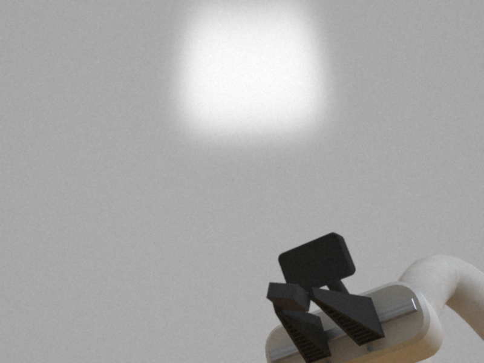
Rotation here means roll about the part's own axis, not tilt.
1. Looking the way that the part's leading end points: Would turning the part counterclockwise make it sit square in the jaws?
No

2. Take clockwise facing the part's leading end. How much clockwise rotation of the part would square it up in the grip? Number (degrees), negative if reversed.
-25

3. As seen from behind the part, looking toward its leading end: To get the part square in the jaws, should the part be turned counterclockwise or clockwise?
Clockwise
